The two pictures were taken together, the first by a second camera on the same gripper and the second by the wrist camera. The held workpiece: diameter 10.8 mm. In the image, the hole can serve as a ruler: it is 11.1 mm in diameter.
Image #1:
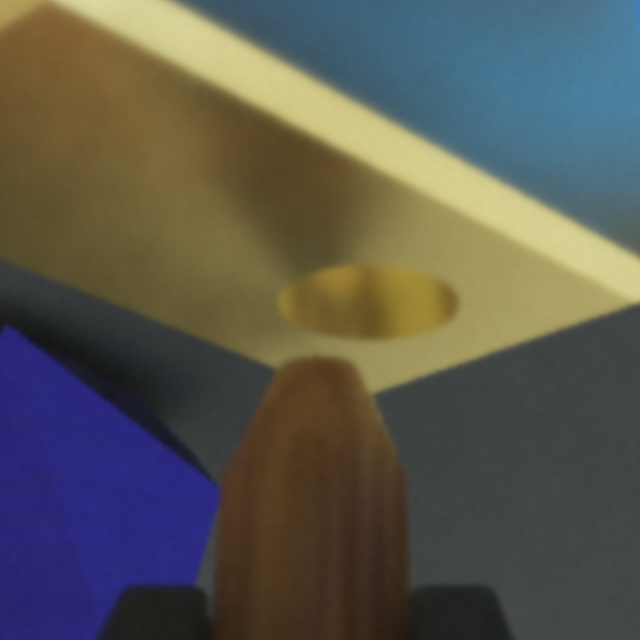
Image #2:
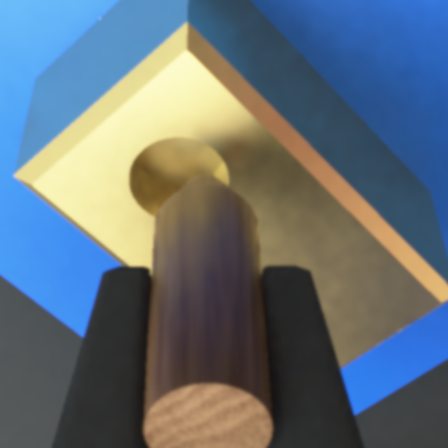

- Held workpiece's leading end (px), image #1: (319, 371)
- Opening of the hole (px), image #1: (369, 304)
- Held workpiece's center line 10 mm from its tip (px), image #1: (313, 549)
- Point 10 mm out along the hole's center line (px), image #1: (367, 474)
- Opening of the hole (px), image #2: (178, 181)
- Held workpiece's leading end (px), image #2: (205, 194)
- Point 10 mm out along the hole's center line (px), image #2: (177, 234)
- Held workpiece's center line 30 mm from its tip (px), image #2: (207, 386)
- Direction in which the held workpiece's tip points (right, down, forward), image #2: [0.00, -0.67, 0.74]
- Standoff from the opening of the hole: 3.8 mm
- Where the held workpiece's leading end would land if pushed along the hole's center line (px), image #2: (205, 175)
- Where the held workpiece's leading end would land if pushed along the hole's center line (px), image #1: (320, 309)

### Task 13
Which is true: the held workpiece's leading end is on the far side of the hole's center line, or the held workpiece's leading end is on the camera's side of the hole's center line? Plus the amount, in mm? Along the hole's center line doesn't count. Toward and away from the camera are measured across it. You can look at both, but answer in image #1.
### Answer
Far side, 0.8 mm

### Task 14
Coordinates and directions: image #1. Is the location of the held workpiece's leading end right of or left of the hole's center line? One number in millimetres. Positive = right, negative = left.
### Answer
-3.0

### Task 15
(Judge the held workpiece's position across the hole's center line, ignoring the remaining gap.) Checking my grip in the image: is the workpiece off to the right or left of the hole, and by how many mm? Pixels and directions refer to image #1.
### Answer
Left, 3.0 mm

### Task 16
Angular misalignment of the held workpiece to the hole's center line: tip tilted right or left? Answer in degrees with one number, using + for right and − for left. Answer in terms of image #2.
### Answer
0
